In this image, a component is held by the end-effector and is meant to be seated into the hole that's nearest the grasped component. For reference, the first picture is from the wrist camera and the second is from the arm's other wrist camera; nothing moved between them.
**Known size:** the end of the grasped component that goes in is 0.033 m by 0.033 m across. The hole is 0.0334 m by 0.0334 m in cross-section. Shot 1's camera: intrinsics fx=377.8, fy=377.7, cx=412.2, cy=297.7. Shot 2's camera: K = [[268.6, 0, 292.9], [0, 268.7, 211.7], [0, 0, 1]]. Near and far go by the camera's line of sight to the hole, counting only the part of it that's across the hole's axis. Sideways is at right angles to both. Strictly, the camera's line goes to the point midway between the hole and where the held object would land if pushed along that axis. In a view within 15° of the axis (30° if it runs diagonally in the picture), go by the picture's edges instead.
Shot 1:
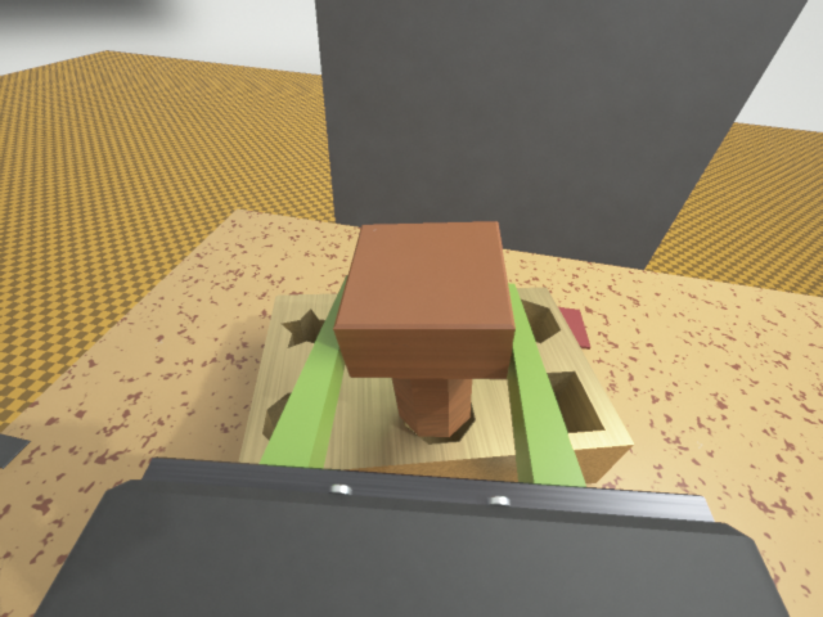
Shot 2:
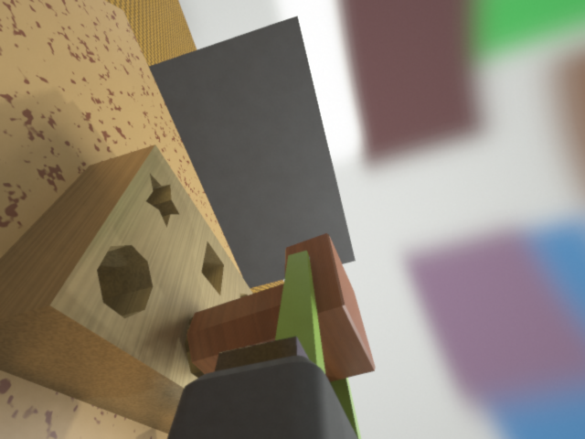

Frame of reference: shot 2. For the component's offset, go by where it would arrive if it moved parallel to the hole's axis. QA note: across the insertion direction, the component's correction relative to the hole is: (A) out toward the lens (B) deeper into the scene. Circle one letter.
B
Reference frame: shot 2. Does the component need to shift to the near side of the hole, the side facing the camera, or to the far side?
far
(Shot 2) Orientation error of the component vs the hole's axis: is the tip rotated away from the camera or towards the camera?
away
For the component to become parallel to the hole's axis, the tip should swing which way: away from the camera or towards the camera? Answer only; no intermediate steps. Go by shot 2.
towards
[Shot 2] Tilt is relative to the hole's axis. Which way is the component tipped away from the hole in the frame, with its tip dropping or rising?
dropping
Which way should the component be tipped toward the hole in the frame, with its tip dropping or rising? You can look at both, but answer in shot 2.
rising
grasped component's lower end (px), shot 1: (434, 403)
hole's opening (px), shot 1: (438, 409)
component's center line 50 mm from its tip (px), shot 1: (430, 338)
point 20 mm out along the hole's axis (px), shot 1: (442, 385)
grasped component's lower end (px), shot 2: (207, 340)
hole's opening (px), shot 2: (202, 344)
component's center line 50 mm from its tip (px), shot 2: (286, 316)
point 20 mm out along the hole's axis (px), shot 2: (234, 336)
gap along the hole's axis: 4 mm
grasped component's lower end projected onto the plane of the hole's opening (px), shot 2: (201, 341)
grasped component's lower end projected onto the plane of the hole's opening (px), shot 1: (433, 407)
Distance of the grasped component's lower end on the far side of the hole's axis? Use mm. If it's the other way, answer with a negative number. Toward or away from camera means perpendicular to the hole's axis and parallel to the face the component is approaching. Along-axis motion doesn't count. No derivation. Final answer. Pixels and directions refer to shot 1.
0
